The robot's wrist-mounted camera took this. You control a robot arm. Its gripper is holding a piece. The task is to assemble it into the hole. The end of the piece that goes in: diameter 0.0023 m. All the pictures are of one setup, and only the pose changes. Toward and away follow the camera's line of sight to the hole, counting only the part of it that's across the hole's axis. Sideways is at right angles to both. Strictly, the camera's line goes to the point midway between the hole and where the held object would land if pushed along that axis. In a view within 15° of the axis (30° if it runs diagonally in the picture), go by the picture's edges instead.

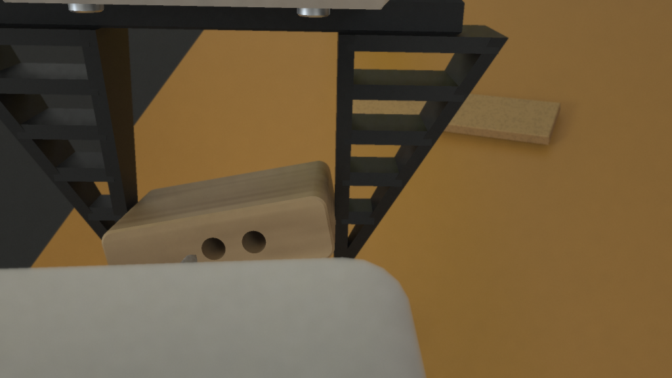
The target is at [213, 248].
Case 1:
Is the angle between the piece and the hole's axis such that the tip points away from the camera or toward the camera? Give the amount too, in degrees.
Away, 5.3 deg
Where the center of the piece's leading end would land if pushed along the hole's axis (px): [201, 245]
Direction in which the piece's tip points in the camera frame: [0.01, -0.17, 0.98]

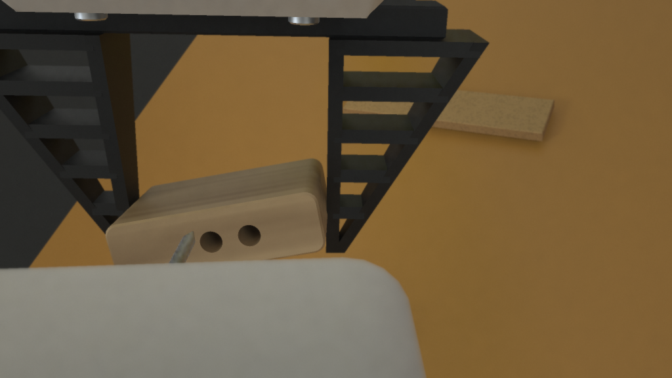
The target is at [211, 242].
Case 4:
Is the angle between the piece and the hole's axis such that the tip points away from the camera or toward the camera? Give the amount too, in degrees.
Toward, 4.2 deg
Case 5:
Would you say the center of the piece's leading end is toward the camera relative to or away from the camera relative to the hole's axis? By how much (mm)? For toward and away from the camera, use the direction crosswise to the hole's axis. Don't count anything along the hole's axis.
Toward, 5.1 mm
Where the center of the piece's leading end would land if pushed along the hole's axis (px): [206, 211]
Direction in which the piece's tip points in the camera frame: [0.01, -0.37, 0.93]

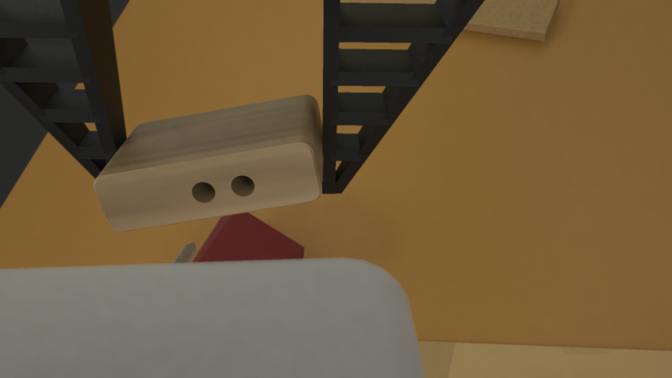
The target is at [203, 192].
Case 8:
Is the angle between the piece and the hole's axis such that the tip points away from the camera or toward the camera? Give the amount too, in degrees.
Away, 10.0 deg
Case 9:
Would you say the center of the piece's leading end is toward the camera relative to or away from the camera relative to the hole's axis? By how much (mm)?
Away, 3.8 mm
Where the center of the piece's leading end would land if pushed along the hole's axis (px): [206, 211]
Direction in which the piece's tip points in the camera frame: [0.01, -0.28, 0.96]

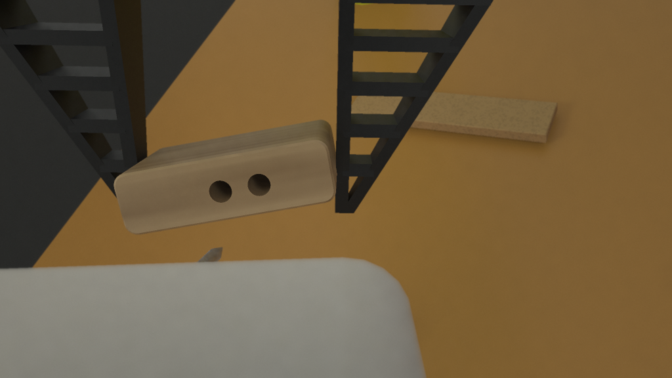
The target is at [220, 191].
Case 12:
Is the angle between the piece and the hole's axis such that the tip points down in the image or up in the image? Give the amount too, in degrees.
Down, 0.6 deg
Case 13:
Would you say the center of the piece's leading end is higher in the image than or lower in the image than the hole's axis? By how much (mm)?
Lower, 6.7 mm
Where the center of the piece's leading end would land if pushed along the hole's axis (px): [234, 225]
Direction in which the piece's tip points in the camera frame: [0.17, -0.24, 0.96]

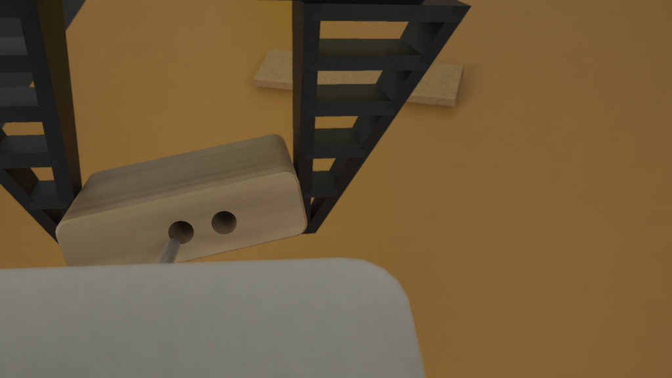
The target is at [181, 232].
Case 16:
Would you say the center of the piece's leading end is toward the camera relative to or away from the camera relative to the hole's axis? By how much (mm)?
Away, 0.9 mm
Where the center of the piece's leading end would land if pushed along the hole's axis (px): [177, 236]
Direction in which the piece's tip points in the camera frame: [-0.07, -0.33, 0.94]
